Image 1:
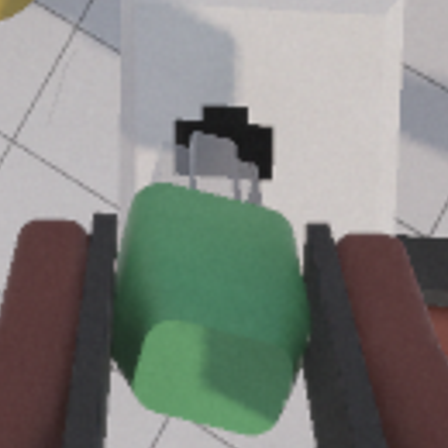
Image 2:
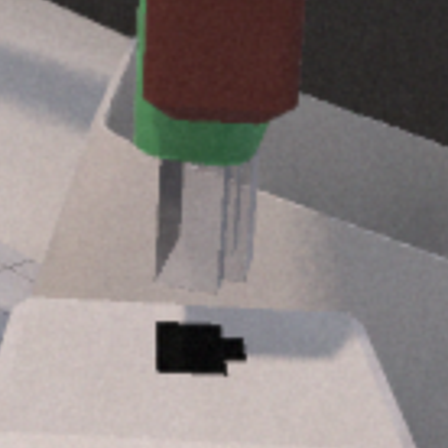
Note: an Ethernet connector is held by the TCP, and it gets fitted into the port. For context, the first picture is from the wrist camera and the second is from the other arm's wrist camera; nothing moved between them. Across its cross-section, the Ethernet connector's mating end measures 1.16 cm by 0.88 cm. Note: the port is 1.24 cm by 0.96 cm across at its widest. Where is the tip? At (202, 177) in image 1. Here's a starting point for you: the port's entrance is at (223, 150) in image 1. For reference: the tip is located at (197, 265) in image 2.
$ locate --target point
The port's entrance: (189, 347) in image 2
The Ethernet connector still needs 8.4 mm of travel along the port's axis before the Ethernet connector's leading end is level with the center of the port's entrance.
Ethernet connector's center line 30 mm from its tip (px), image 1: (210, 331)
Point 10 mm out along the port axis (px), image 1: (218, 188)
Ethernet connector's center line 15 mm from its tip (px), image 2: (204, 134)
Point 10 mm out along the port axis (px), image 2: (194, 257)
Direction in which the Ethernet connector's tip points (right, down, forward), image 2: [-0.04, 0.97, 0.24]
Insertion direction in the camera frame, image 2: [-0.05, 0.99, 0.14]
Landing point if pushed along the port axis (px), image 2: (193, 339)
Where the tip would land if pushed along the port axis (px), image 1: (207, 145)

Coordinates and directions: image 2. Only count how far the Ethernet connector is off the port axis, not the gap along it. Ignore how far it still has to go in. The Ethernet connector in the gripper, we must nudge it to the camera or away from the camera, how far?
To the camera, 2.0 mm.

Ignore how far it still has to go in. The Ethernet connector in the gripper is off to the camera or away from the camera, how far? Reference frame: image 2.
Away from the camera, 2.0 mm.

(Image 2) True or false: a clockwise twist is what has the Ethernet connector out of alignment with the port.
True

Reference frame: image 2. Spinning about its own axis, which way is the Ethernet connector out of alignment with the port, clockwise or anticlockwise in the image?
It's out clockwise.

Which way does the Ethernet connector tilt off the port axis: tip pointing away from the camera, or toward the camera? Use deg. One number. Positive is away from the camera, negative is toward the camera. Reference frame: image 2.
6

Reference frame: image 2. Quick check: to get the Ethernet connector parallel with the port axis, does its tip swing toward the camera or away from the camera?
Toward
